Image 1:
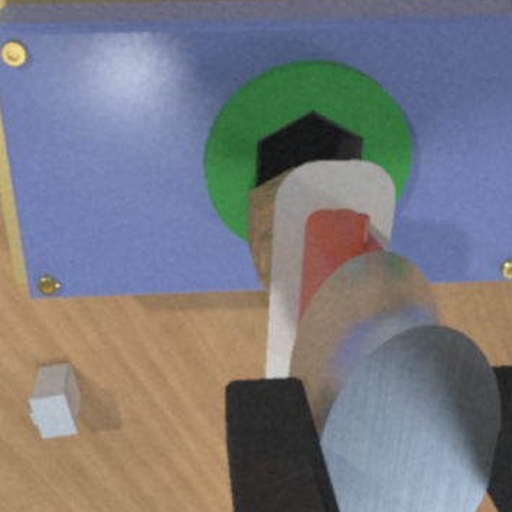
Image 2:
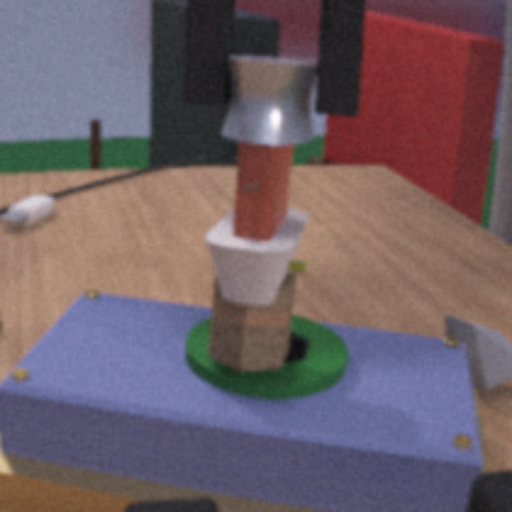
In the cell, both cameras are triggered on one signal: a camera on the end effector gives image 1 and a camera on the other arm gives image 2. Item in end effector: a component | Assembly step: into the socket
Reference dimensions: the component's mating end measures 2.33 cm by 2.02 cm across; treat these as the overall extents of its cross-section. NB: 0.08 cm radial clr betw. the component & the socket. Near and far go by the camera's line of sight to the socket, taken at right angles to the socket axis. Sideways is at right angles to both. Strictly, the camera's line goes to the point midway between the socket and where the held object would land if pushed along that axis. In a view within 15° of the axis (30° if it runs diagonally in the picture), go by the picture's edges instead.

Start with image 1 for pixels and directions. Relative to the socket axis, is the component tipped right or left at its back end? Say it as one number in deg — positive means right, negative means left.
3

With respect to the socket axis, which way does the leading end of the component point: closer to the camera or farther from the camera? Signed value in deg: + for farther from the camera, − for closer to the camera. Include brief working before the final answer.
If it were straight, the component would be seen about 30° from end-on
It's seen about 25° from end-on
Its back end leans 30 - 25 = 5° closer to the camera, so its leading end points farther from the camera
So: 5

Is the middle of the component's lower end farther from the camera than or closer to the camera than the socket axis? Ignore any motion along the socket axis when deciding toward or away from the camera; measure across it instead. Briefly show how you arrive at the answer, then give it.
Image 1: leading end at [290, 213], socket at [308, 168]
Image 2: leading end at [248, 355], socket at [267, 344]
Let g be the gap along the axis, d the offset away from image 1's camera, and s the offset to the right in image 1
s ≈ -7.7 mm
In image 1 it looks 7.7 mm out along the axis: 0.45 g + 0.89 d + 0.05 s = 7.7
In image 2 it looks -3.7 mm out along the axis: 0.9 g - 0.43 d + 0.13 s = -3.7
Solving: g = 1.1 mm, d = 8.5 mm
So: farther

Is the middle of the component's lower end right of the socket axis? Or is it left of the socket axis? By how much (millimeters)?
7.7 mm left
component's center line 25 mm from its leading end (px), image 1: [313, 262]
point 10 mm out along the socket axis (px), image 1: [317, 187]
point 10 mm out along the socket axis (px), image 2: [270, 312]
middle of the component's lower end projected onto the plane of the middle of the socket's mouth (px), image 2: [248, 359]
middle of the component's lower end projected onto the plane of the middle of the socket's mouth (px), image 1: [289, 211]

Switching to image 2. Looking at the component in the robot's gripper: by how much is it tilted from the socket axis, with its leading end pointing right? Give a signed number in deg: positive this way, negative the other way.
-1
